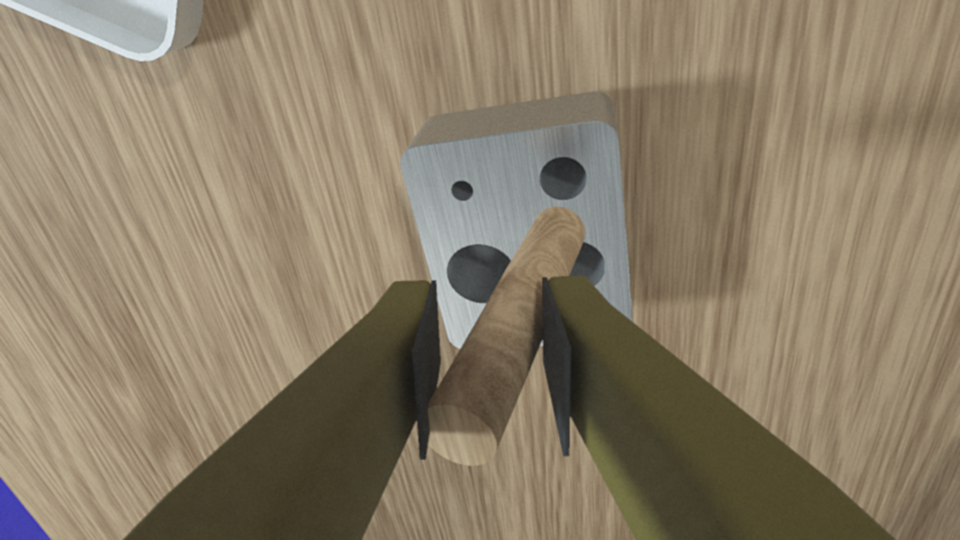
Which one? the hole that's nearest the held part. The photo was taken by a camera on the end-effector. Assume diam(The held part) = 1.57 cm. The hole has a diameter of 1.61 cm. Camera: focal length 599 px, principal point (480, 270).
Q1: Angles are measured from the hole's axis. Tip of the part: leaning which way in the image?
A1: Right
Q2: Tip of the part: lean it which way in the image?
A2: Left
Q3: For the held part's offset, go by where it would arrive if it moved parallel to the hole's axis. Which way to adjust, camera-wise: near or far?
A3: Near.
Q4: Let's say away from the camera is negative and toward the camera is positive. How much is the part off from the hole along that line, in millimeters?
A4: -2.1 mm
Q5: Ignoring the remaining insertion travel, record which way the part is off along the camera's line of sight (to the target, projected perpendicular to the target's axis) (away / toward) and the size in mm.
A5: Away, 2.1 mm
